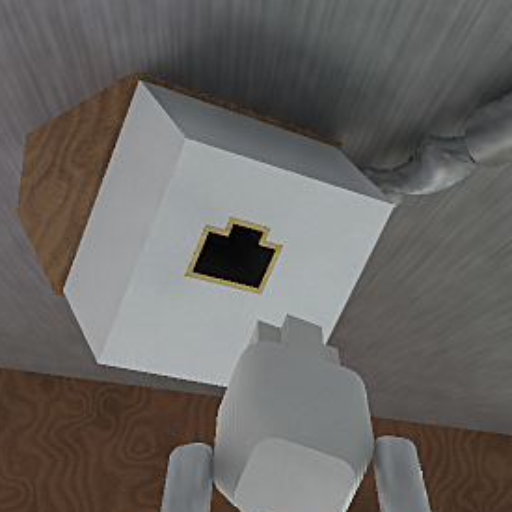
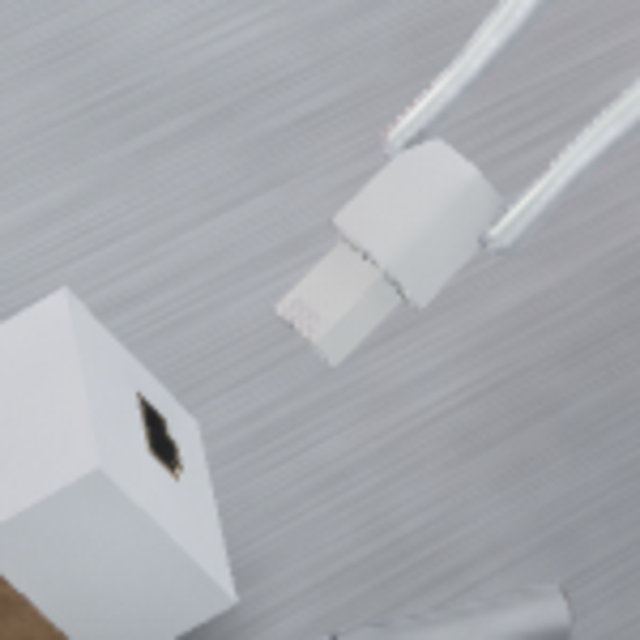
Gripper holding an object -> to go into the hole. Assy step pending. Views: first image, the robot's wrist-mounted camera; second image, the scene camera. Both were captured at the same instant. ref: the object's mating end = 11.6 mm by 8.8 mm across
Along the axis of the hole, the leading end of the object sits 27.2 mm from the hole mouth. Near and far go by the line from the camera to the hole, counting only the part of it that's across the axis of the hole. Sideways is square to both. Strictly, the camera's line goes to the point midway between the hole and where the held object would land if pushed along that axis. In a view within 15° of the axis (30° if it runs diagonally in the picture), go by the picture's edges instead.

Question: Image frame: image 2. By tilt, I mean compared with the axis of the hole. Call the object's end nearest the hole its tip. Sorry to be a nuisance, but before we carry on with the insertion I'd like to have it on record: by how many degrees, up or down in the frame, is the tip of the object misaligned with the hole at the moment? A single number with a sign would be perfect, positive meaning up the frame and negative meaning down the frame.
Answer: -15°

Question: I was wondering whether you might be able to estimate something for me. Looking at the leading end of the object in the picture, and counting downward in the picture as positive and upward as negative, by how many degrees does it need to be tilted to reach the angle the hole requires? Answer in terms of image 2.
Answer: -15°

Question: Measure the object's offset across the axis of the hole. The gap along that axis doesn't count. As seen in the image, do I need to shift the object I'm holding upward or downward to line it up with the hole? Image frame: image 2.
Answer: downward

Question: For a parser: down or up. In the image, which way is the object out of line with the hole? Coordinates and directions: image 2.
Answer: up

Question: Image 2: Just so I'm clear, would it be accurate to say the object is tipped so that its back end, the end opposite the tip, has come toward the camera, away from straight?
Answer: No

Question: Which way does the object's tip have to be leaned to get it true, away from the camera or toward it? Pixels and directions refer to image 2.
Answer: Away

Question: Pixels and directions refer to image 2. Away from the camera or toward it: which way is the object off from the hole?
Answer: away

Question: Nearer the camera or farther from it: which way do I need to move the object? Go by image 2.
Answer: Nearer the camera.
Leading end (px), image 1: (289,355)
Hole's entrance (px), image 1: (234,260)
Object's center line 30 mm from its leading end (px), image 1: (293,461)
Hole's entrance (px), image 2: (157,435)
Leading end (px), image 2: (303,338)
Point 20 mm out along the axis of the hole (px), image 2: (267,372)
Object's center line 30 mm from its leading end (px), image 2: (442,196)
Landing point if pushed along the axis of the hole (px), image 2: (153,425)
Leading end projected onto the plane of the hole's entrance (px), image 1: (222,261)

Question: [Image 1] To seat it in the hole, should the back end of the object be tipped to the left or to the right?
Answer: right

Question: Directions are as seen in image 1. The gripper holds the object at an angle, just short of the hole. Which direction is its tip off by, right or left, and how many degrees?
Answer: Right, 13 degrees
